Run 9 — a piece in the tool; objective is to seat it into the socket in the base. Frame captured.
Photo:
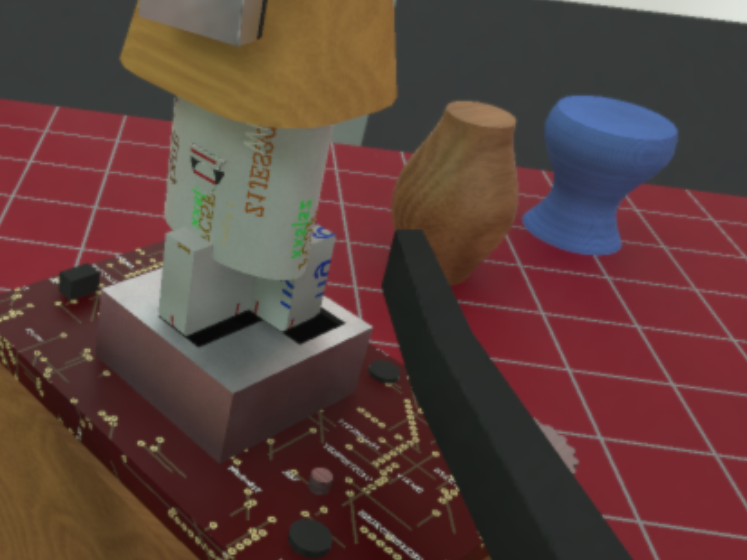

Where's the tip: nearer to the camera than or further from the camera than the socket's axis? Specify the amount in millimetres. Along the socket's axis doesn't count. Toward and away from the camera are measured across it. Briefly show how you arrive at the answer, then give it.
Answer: Tip at [222, 306], socket at [236, 307]
Gap along the axis ≈ 0.4 mm
Pushed straight in, it lands at [222, 308]
Its miss has a component of 2.7 px nearer to the camera
Scale that way ≈ 2.83 px/mm
Offset = 2.7 / 2.83 = 1.0 mm
So: nearer, 1.0 mm
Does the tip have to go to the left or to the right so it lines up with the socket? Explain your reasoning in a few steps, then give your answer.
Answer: Tip at [222, 306], socket at [236, 307]
Gap along the axis ≈ 0.4 mm
Pushed straight in, it lands at [222, 308]
Its miss has a component of 14.0 px to the left
Scale that way ≈ 5.21 px/mm
Offset = 14.0 / 5.21 = 2.7 mm
So: right
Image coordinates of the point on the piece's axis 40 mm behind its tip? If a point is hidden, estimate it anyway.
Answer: [249, 111]
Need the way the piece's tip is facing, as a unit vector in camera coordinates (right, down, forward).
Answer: [-0.07, 0.85, 0.53]
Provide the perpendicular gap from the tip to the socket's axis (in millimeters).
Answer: 2.8 mm
